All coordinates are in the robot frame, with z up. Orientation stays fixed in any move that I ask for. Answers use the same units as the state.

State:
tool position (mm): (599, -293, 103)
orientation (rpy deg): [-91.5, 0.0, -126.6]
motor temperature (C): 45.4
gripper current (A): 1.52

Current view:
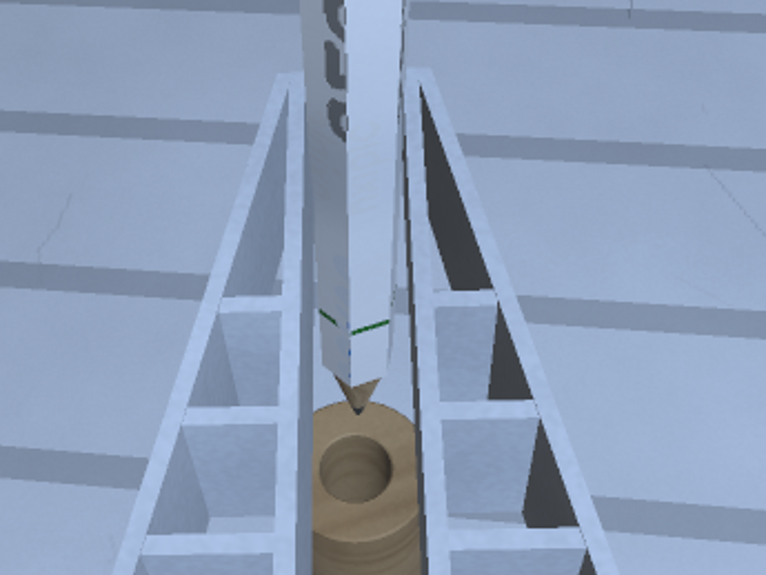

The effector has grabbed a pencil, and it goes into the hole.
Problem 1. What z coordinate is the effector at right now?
103 mm
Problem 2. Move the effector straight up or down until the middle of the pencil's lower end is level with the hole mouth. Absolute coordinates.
(599, -293, 99)
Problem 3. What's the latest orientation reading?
[-91.5, 0.0, -126.6]
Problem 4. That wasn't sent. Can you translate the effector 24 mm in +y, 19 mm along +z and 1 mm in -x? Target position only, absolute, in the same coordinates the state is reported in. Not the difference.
(598, -269, 122)
